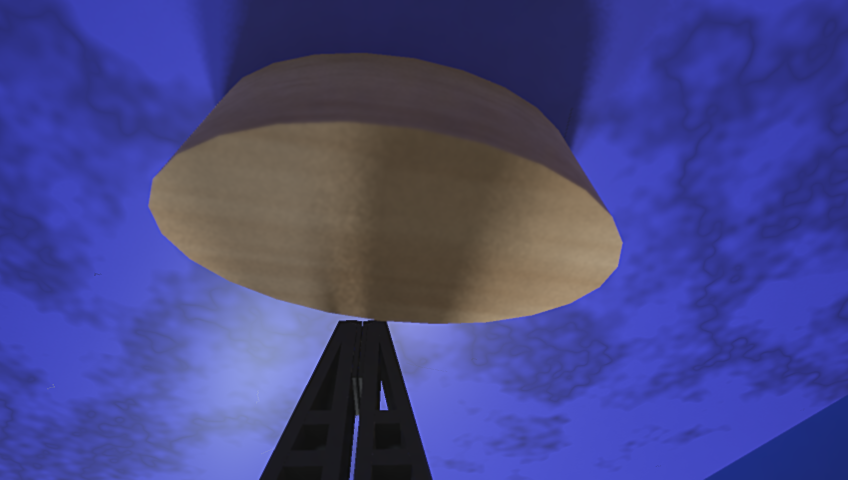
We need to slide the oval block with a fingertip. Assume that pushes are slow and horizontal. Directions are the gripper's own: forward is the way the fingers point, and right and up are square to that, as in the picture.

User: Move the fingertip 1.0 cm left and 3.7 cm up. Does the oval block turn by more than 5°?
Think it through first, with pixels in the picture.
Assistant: The push goes from [364, 340] to [302, 210].
In the picture, it goes mostly up.
The center of mass is at [398, 185].
The push's line passes left of the center of mass.
Pushing up, left of the center of mass, turns it clockwise.
Answer: Yes.
